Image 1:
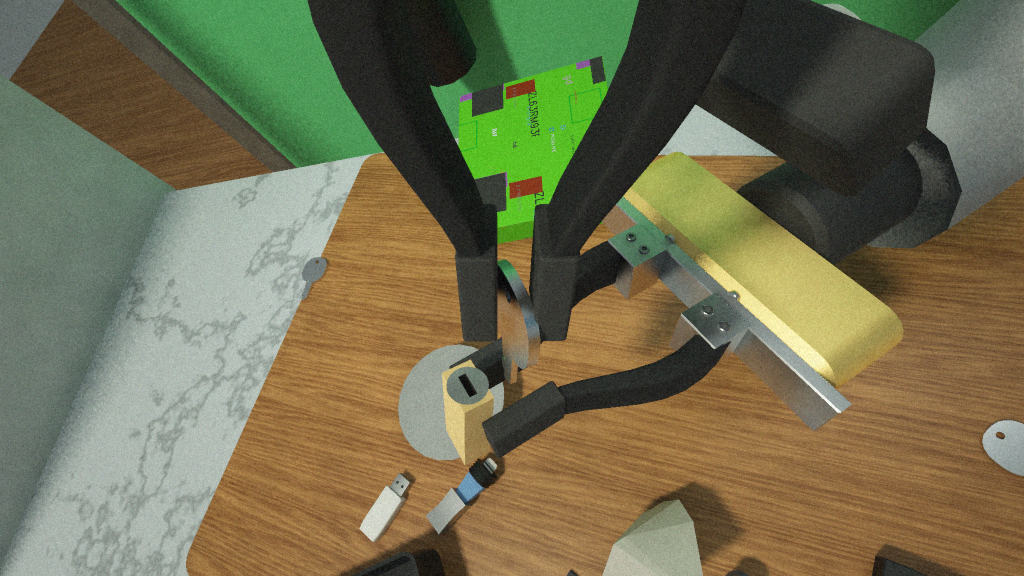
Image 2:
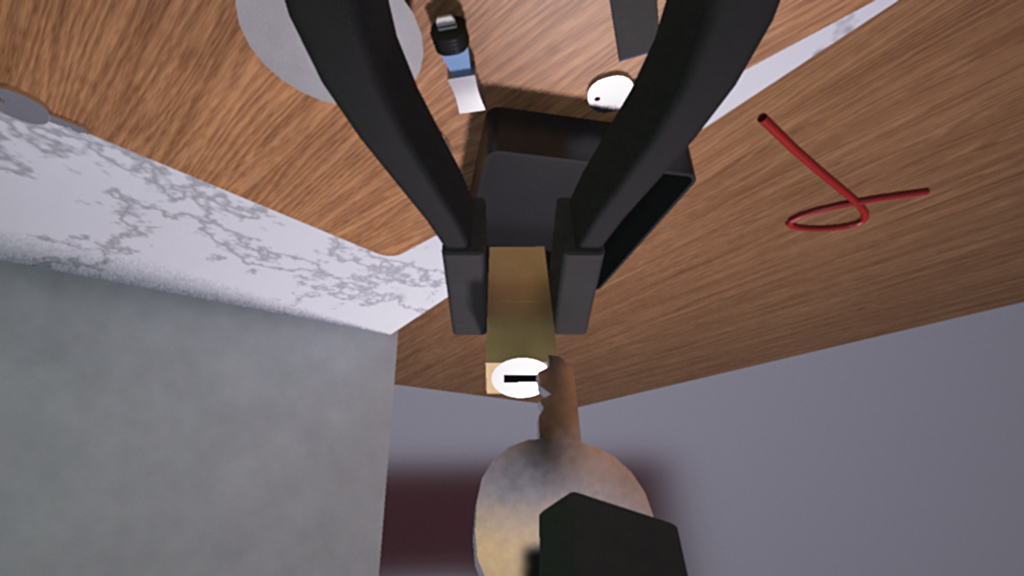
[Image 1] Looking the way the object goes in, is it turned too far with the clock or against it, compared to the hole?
With it
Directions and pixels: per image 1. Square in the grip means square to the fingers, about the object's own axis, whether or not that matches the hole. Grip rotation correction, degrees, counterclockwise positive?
-21°
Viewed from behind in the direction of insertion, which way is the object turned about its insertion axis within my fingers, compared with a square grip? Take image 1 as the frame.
Anticlockwise
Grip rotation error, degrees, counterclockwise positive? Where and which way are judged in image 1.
+21°
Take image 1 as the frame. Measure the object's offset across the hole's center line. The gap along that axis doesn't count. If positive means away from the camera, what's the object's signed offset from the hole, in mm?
+1.1 mm
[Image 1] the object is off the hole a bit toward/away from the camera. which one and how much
away, 1.1 mm
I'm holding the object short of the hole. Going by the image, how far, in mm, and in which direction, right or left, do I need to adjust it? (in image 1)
12.6 mm, left
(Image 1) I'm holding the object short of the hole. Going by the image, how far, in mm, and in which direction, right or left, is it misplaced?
12.6 mm, right
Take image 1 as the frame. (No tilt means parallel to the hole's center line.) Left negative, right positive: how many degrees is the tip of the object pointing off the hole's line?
2°
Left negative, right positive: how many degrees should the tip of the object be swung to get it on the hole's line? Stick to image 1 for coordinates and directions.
-2°
